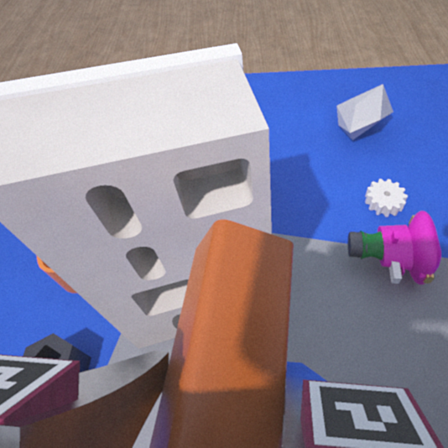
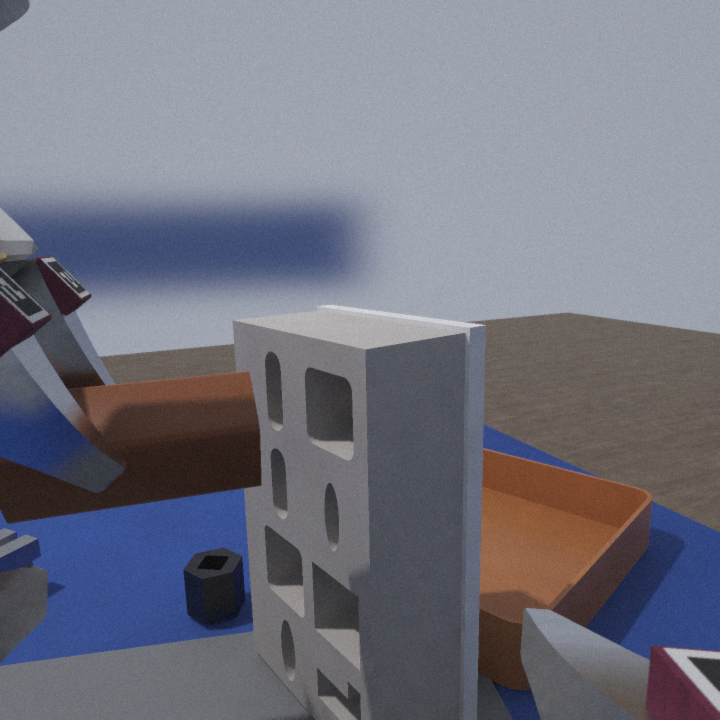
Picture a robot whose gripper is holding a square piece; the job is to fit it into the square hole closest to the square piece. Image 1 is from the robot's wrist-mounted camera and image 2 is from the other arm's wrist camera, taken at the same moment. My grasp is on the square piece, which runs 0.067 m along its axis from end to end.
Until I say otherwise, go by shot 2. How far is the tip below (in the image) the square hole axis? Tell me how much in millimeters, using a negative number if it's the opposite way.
-1
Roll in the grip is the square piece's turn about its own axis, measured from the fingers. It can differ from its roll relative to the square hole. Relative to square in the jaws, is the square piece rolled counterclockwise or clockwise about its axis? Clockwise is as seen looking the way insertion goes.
clockwise
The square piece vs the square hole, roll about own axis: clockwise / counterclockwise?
clockwise
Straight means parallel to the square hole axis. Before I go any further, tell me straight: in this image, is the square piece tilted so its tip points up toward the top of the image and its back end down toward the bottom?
No
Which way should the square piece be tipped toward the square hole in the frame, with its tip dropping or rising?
rising
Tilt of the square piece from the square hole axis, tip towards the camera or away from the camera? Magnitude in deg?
towards, 21°
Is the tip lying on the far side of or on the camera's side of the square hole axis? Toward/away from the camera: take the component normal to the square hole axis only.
camera's side
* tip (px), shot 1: [242, 248]
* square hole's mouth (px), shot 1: [216, 190]
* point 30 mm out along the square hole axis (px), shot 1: [235, 257]
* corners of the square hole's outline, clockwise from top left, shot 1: [170, 173], [249, 156], [253, 204], [187, 220]
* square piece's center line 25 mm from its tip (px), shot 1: [231, 324]
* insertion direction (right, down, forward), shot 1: [-0.30, -0.77, 0.56]
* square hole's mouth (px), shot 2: [328, 412]
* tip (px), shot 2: [255, 427]
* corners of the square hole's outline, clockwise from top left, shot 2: [304, 365], [351, 379], [353, 463], [307, 441]
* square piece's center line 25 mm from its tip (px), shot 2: [167, 438]
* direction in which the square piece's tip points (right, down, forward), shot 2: [0.96, -0.10, 0.26]
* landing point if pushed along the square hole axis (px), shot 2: [333, 409]
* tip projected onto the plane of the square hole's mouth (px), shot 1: [224, 185]
